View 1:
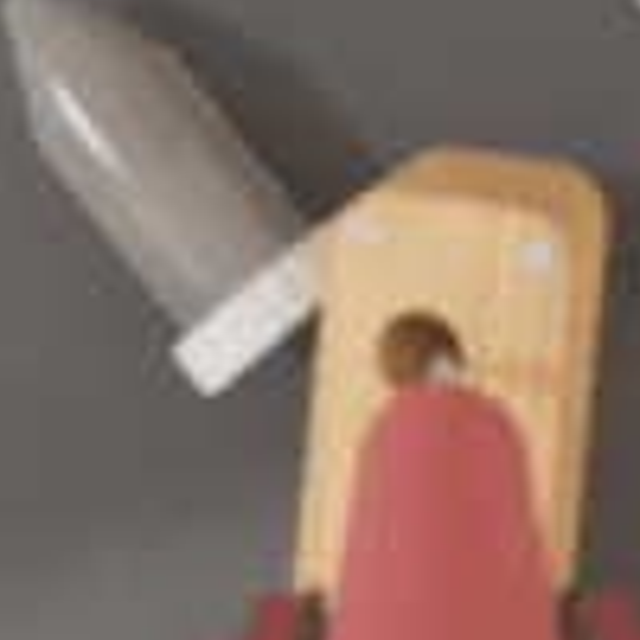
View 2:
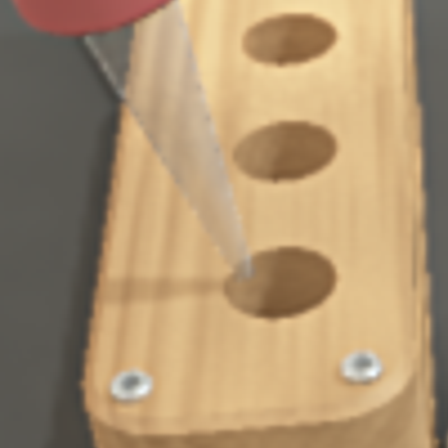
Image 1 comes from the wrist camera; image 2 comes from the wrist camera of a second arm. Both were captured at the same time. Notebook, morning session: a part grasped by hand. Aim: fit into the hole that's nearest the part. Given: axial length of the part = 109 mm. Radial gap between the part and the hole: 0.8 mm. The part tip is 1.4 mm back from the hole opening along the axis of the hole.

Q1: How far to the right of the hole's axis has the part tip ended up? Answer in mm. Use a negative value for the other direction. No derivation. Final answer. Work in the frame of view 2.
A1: -4
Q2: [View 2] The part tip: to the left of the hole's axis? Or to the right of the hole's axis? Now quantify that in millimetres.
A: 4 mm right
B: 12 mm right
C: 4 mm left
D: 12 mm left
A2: C
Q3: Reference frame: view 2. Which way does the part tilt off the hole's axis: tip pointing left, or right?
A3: right
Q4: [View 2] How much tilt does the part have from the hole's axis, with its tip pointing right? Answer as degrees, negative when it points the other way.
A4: 11
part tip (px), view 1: (443, 362)
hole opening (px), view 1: (418, 355)
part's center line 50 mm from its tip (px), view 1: (443, 507)
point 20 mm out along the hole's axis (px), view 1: (384, 399)
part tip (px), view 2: (244, 274)
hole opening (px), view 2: (280, 282)
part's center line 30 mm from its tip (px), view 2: (145, 49)
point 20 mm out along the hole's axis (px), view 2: (256, 131)
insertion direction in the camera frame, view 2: [0.04, 0.77, 0.64]
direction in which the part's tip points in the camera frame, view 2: [0.23, 0.73, 0.64]
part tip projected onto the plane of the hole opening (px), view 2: (246, 284)
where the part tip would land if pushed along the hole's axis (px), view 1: (445, 359)
